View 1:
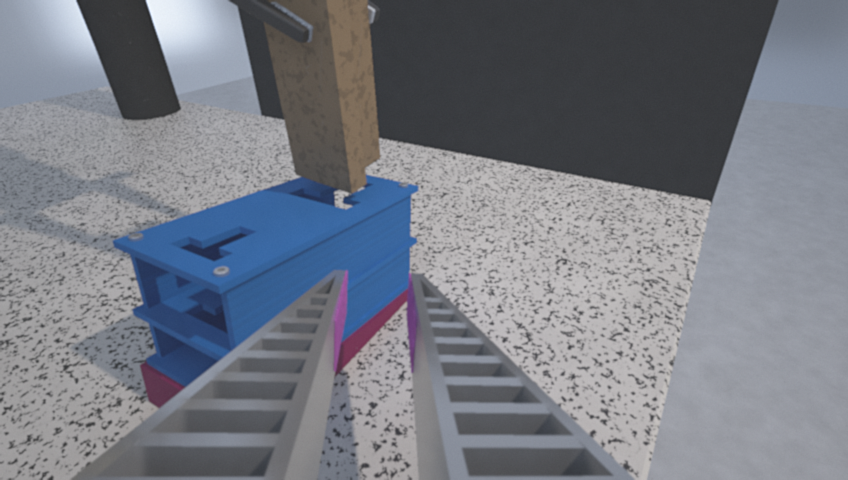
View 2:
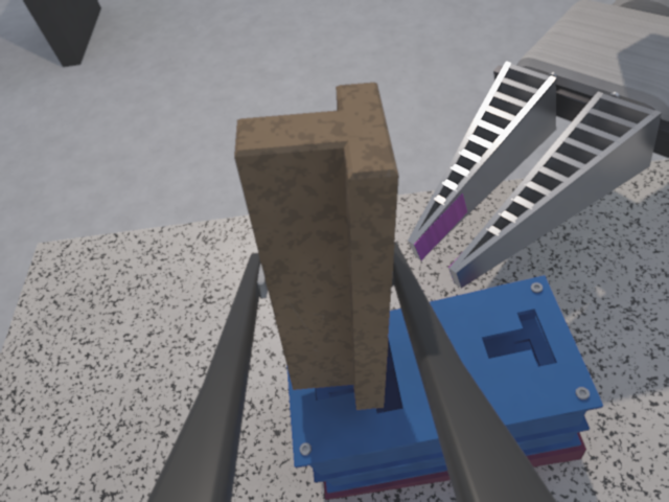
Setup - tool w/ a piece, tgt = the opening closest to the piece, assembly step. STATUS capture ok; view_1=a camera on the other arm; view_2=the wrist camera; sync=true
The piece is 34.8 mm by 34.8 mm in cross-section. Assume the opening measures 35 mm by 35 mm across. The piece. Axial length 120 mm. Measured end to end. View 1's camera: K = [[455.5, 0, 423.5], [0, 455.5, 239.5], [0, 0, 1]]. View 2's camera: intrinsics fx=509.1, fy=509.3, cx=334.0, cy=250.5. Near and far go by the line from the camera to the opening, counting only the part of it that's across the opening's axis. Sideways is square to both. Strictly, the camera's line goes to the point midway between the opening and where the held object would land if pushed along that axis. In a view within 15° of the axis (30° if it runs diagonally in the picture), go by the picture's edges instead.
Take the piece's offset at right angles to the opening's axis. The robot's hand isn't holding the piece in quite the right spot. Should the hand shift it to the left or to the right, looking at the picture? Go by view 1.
It should shift it to the left.
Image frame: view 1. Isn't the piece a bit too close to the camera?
No
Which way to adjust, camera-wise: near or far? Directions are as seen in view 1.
Near.
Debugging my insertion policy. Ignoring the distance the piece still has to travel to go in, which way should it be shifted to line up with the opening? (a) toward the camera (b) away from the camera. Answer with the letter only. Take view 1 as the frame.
a
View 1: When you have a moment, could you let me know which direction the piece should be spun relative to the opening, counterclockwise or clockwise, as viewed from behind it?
Counterclockwise
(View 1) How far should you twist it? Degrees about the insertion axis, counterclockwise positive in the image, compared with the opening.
+2
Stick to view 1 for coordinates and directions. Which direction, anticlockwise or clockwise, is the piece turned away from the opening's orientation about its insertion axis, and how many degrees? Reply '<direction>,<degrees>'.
clockwise,2
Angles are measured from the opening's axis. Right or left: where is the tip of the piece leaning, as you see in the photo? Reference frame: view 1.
right
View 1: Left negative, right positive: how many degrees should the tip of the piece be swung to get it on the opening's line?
-5°
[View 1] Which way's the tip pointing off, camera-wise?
Away from the camera.
